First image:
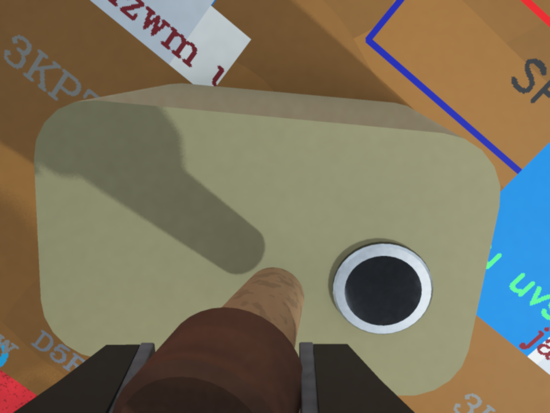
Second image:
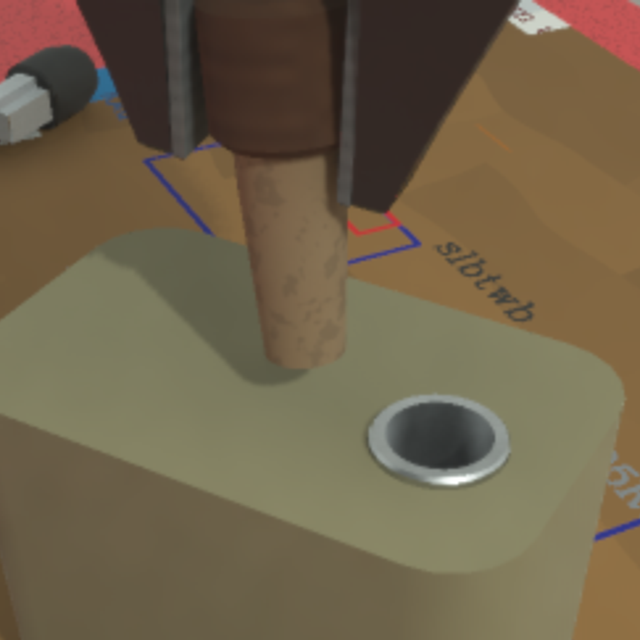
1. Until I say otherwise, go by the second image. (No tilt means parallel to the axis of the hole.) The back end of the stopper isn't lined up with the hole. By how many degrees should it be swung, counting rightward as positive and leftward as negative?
+4.3°
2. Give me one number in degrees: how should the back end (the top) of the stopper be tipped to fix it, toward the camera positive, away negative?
+6.6°
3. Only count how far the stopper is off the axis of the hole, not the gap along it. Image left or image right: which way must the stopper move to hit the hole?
Image right
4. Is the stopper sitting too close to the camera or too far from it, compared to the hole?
Too far
